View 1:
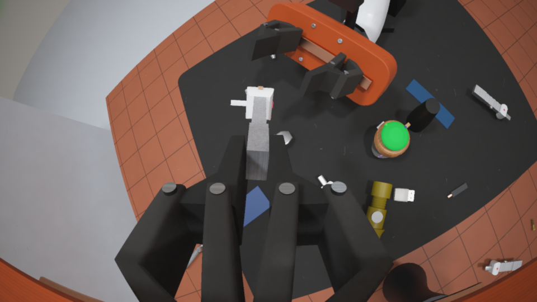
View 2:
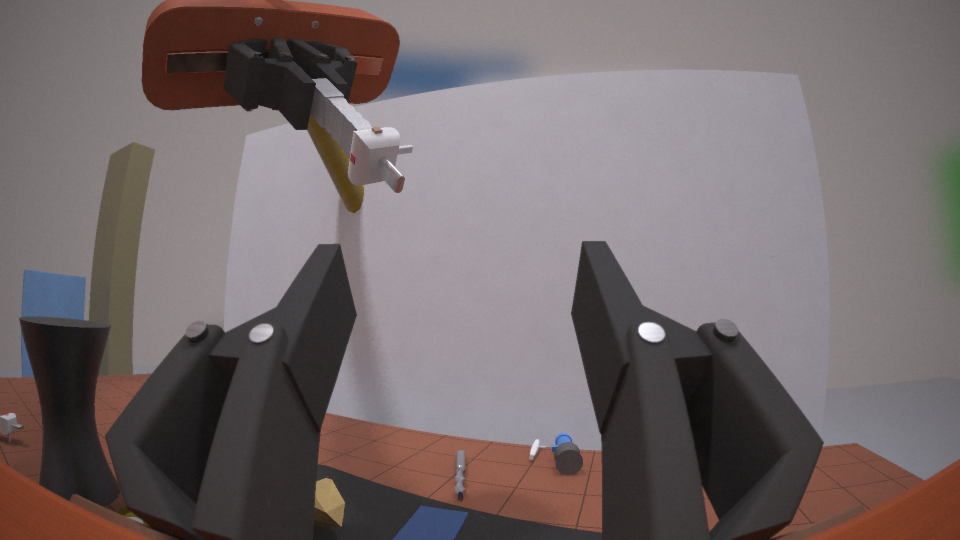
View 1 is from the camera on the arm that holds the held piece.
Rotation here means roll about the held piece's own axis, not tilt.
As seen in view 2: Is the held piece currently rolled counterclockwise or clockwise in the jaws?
counterclockwise
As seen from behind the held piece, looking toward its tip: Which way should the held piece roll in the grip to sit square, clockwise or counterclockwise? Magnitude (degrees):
counterclockwise, 6°
